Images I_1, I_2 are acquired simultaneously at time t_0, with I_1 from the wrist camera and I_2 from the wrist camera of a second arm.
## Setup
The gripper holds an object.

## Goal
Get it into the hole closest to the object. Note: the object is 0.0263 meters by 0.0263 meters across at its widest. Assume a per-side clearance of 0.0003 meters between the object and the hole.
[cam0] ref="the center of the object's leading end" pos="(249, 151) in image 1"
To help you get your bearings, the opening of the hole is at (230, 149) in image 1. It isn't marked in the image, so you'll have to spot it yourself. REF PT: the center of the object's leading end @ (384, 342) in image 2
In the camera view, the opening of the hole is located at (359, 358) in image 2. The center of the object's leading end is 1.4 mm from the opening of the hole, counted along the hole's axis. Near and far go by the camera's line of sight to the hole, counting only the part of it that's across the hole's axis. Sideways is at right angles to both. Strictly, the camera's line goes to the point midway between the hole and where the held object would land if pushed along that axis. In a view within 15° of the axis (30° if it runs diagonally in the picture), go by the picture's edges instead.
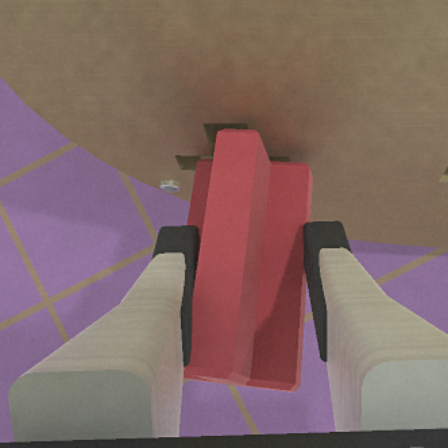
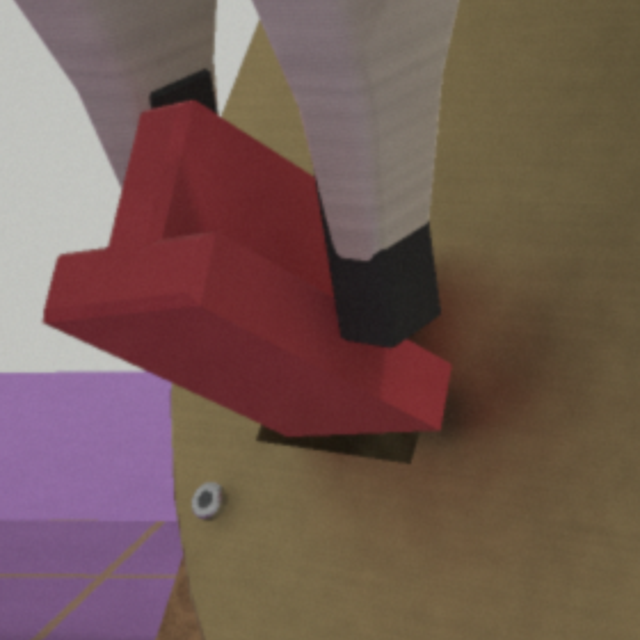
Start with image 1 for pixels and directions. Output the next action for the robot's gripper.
Swing the object's tail end 4.4° to the right, pivoting on its tip. Roll it 6.9° clockwise, as seen from its tail end. Shift the object 4 mm to the left and 3 mm away from the viewer. Then slide it straight in.
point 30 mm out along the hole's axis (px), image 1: (223, 286)
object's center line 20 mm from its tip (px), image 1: (238, 241)
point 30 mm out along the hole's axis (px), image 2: (220, 270)
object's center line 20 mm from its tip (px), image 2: (285, 287)
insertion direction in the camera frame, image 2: [0.53, 0.37, 0.77]
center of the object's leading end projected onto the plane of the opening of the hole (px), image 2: (390, 346)
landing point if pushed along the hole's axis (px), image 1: (249, 145)
